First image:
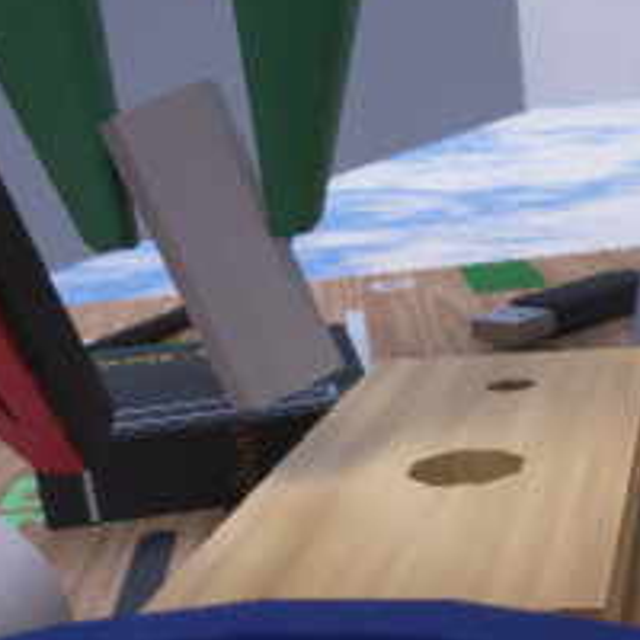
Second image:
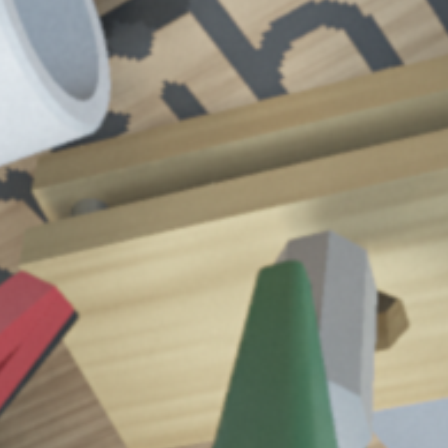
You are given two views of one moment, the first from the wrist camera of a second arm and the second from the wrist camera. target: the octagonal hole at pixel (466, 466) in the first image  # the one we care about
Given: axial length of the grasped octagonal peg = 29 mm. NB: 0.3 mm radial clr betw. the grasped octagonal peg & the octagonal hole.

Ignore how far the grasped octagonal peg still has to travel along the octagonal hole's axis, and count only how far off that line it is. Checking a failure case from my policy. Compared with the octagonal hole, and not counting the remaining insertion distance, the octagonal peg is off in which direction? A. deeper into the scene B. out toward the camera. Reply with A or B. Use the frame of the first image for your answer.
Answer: A

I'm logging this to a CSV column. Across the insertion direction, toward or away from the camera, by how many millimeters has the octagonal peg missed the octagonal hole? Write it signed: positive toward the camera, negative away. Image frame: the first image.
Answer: -4.0

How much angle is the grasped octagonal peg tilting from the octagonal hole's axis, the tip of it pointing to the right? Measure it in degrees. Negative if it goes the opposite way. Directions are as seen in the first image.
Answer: 17

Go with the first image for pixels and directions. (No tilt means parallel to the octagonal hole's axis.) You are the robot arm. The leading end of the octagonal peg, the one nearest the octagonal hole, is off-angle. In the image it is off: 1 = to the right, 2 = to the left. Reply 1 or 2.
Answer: 1

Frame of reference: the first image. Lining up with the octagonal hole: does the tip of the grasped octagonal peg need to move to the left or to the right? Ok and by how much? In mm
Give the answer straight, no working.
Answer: 16.1 mm right

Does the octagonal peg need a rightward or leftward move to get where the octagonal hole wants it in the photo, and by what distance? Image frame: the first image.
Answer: Rightward, 16.1 mm

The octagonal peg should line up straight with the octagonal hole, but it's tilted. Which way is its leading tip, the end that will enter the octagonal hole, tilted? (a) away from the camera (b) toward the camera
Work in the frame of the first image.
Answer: b

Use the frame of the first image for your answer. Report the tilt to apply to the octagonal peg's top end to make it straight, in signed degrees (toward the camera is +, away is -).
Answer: +6°
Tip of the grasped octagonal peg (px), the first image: (289, 387)
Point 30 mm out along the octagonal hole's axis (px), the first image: (434, 153)
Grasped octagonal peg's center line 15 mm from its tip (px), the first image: (222, 242)
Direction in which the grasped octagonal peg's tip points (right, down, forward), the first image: [0.38, 0.88, 0.28]
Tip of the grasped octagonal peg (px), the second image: (322, 279)
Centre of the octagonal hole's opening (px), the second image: (359, 322)
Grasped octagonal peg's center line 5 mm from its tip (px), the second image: (319, 302)
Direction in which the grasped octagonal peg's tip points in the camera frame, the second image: [0.12, -0.53, 0.84]
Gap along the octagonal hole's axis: 8.9 mm
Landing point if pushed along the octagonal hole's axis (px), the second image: (320, 222)
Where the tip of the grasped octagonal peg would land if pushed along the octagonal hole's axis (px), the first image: (302, 473)
